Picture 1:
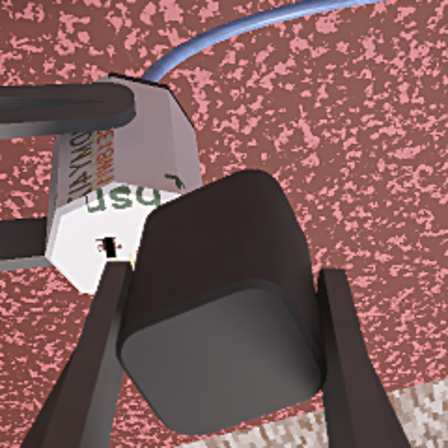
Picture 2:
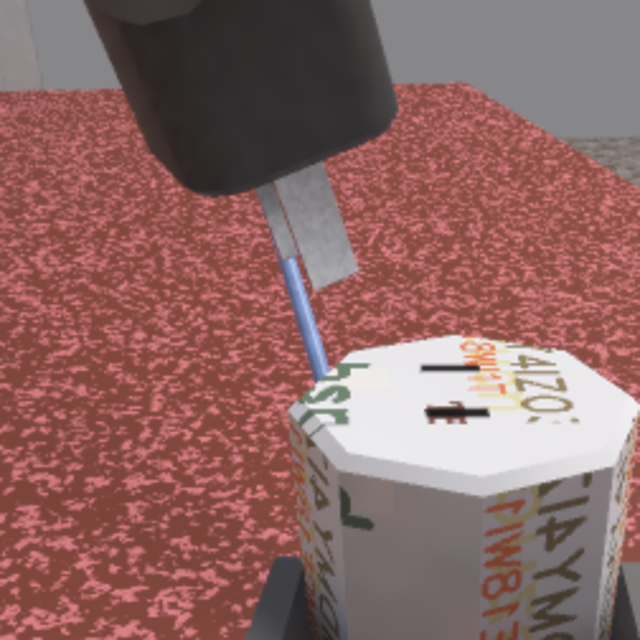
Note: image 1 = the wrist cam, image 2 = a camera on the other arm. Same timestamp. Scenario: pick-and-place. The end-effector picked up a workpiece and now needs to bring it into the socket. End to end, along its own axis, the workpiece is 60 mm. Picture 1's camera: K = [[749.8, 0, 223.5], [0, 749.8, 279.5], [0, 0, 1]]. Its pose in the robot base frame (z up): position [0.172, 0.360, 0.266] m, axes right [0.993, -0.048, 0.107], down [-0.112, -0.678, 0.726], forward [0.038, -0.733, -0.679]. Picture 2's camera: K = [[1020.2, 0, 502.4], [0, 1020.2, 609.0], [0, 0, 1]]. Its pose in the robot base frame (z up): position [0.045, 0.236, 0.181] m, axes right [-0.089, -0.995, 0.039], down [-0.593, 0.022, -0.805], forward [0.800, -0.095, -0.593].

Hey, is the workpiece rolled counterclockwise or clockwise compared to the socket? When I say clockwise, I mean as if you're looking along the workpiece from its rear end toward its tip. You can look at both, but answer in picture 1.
counterclockwise

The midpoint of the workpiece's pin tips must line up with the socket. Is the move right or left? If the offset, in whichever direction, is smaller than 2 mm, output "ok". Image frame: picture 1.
left

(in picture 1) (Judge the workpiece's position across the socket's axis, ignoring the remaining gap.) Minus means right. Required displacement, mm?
23.1 mm

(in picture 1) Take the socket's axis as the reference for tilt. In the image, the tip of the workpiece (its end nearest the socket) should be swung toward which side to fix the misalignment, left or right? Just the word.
left

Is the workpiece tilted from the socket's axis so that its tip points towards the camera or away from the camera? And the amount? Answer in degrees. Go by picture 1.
15° away

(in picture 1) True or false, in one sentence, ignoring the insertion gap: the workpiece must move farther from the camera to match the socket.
True, it must move farther from the camera.

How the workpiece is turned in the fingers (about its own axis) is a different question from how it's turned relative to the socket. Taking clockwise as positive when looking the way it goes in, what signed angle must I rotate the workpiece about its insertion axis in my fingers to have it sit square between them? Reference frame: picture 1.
28°
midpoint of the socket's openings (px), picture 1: (134, 244)
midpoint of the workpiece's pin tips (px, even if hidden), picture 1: (227, 202)
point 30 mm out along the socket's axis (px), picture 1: (138, 338)
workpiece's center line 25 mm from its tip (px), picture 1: (225, 258)
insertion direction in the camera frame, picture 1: [-0.11, -0.73, 0.68]
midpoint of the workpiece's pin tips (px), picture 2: (318, 266)
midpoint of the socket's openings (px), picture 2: (453, 389)
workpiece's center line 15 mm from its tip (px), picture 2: (277, 151)
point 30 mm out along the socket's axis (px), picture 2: (456, 113)
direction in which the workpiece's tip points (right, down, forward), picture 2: [0.21, 0.70, 0.68]
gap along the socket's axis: 7.0 mm
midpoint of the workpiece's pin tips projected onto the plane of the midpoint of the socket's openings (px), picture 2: (322, 318)
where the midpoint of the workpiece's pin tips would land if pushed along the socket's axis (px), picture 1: (224, 182)

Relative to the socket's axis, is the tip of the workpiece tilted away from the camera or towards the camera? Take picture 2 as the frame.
away

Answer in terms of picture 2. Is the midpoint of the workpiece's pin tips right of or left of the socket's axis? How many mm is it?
16.2 mm left

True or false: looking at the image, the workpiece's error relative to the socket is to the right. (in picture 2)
False

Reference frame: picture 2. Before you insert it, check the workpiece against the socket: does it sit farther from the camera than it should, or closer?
Farther

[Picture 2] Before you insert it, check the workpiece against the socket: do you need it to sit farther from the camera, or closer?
Closer
